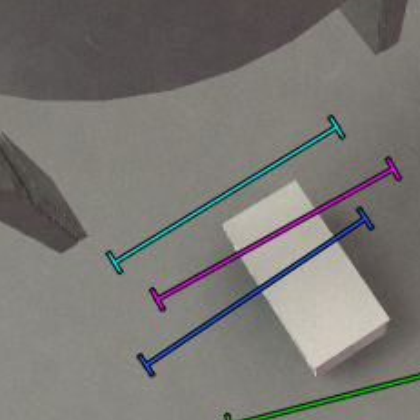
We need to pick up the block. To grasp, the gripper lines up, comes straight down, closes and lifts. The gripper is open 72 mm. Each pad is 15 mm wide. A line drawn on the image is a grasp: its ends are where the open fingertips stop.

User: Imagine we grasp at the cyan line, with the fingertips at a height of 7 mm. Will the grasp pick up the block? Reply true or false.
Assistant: false
